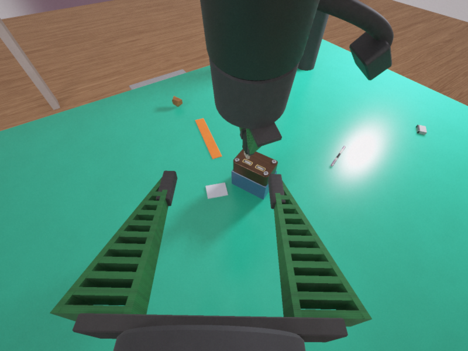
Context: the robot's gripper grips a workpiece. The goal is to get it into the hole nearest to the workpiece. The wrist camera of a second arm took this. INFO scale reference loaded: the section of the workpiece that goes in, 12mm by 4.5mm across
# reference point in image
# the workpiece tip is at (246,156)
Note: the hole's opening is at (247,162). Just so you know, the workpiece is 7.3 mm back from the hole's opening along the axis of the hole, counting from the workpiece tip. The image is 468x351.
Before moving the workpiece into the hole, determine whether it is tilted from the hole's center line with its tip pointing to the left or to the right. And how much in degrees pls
Unclear from this view: somewhere between 31° left and 11° right. A closer look or another angle would help.
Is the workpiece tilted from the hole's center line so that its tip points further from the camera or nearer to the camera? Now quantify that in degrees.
Unclear from this view: somewhere between 19° nearer and 23° further. A closer look or another angle would help.
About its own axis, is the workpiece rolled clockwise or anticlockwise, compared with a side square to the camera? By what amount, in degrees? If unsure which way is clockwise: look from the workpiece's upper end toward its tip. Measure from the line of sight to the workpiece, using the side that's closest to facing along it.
Can't tell exactly from this view: somewhere between 17° anticlockwise and 55° anticlockwise. A closer look or another angle would help.
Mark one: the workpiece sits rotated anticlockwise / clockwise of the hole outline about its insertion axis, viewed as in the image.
clockwise
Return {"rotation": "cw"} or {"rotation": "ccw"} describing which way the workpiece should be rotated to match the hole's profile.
{"rotation": "ccw"}
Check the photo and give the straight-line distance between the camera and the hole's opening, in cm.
32.8 cm
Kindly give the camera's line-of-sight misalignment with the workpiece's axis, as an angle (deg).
43
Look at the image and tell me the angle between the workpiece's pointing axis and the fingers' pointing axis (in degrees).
15
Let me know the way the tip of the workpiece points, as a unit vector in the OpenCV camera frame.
[-0.01, 0.61, 0.79]
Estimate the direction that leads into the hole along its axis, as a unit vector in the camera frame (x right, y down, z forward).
[-0.01, 0.61, 0.79]
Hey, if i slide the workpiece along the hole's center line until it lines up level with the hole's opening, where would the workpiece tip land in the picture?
(246,159)
